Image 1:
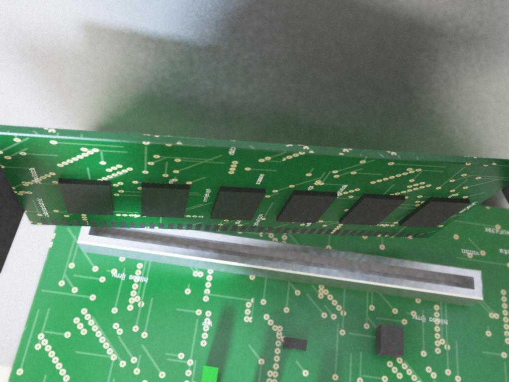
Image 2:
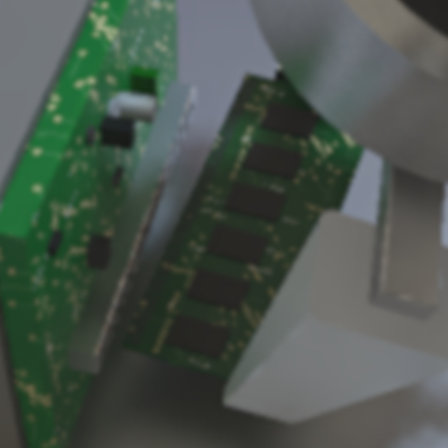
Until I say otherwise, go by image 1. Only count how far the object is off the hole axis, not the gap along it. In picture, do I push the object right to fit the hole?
Yes
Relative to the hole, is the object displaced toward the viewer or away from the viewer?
Away from the viewer
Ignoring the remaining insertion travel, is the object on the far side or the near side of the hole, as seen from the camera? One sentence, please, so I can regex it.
It is on the far side.
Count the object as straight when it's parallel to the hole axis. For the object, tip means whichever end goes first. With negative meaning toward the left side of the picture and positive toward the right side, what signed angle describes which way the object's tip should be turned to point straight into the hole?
+7°
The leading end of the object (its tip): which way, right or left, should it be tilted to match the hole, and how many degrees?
Right, 7°
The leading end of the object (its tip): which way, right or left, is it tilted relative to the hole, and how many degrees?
Left, 7°
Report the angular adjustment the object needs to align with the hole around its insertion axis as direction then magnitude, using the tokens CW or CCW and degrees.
CW 9
